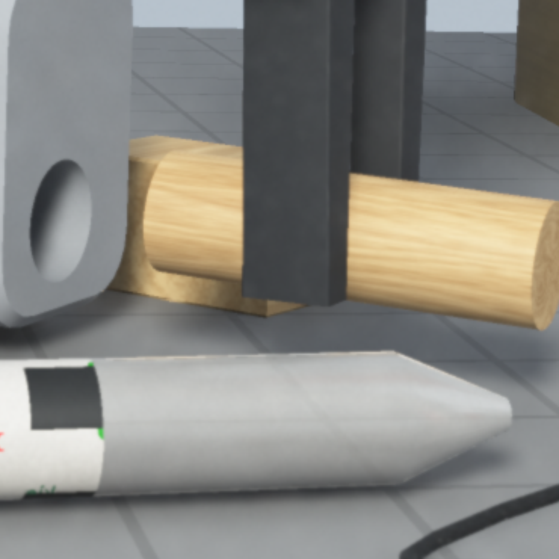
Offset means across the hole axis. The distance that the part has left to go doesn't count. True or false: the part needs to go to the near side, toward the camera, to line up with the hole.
False
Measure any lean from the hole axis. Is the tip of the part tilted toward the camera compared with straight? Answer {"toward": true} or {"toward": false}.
{"toward": true}
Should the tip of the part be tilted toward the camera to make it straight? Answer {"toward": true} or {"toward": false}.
{"toward": false}
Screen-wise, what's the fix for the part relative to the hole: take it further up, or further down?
Take it further down on the screen.
